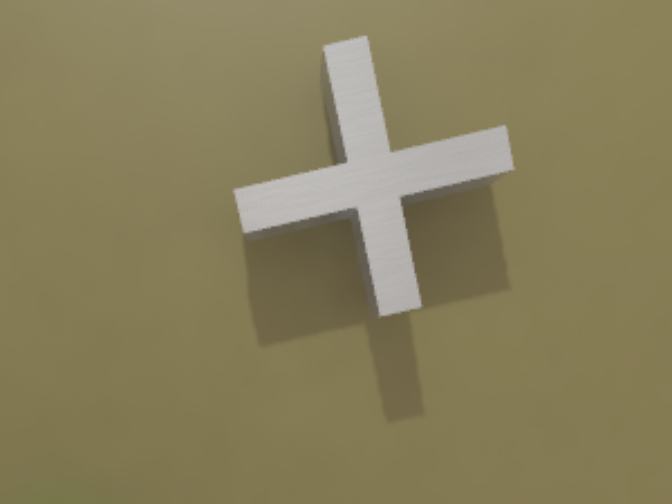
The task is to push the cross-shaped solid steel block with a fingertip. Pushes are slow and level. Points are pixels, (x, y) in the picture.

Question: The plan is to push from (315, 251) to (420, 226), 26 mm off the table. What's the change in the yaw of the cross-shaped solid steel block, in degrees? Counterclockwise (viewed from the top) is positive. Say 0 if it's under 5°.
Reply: 27

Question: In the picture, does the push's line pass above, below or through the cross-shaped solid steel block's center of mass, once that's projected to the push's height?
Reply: Below it

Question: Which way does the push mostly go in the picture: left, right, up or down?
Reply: right
